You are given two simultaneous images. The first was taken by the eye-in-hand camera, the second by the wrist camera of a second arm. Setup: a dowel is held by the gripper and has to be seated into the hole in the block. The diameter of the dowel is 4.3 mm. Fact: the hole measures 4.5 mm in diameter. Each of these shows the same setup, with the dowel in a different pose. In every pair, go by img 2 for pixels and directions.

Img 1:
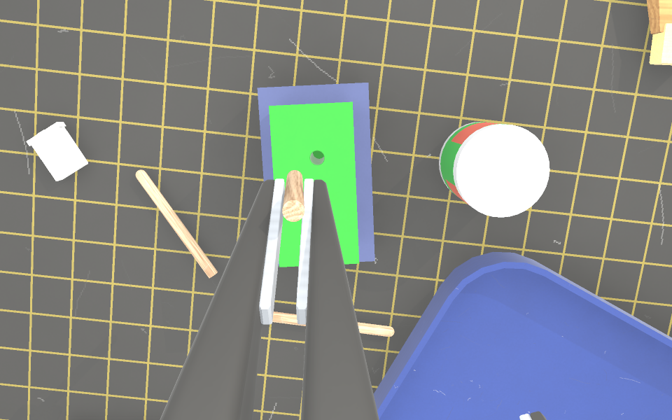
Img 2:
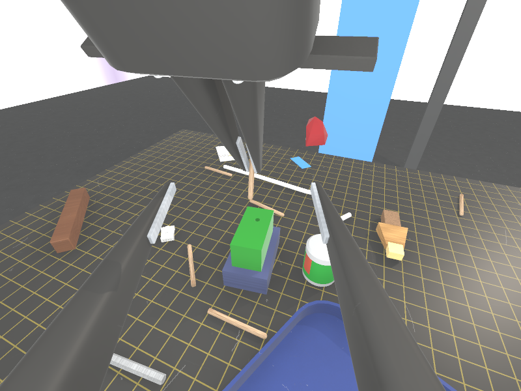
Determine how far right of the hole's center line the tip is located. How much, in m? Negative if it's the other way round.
-0.0062

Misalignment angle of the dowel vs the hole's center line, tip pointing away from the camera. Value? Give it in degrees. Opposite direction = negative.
2

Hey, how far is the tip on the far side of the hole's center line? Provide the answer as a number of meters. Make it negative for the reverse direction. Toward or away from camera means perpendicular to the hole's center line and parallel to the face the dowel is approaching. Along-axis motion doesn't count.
-0.0013

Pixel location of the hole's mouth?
(257, 219)

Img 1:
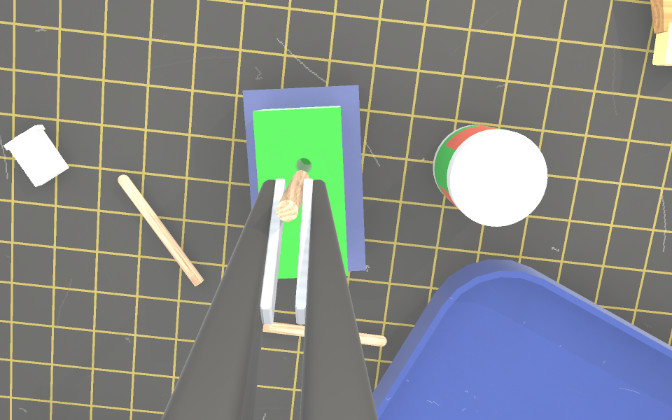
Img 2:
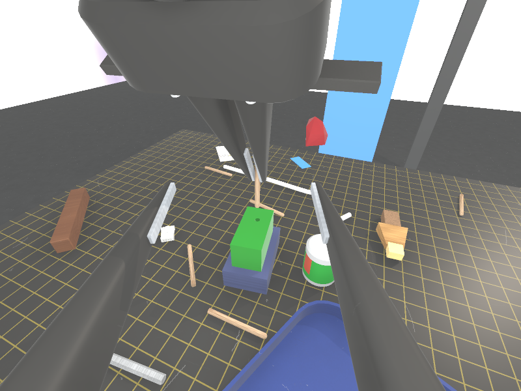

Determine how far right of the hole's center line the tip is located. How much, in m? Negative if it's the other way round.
-0.0002

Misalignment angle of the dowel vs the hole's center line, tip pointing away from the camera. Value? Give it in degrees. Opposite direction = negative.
0

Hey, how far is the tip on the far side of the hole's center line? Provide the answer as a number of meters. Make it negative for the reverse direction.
-0.0013

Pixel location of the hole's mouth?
(257, 219)
